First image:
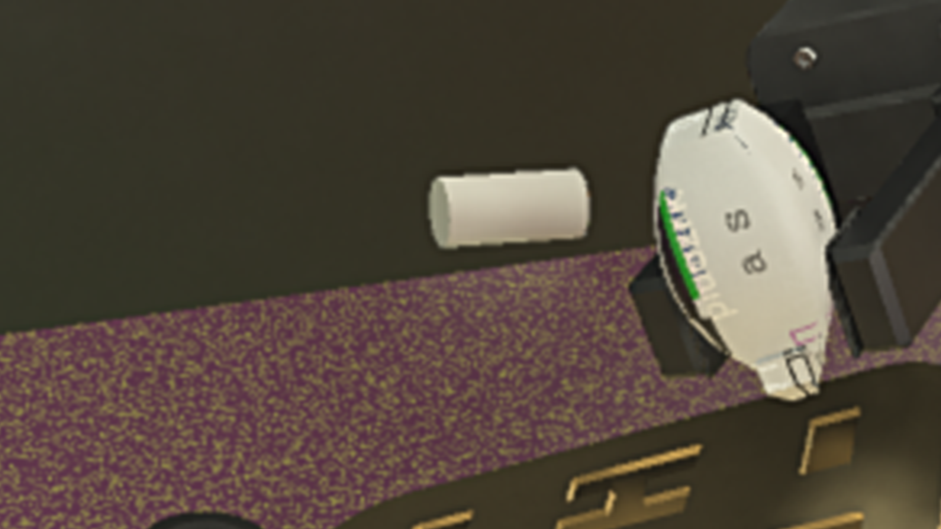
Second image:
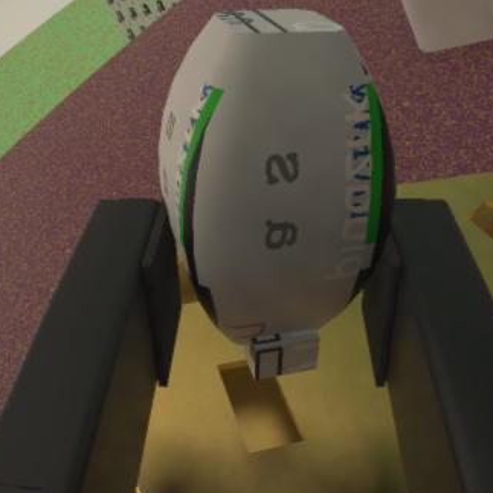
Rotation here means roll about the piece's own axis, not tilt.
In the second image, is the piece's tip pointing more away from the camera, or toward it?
Away
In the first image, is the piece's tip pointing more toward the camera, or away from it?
Away
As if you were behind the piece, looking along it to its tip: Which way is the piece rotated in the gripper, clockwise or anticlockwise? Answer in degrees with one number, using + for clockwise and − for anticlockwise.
-17
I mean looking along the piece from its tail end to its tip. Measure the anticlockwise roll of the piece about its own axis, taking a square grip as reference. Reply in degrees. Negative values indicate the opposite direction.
17
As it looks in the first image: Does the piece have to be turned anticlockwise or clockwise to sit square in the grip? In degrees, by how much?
Clockwise, 17°
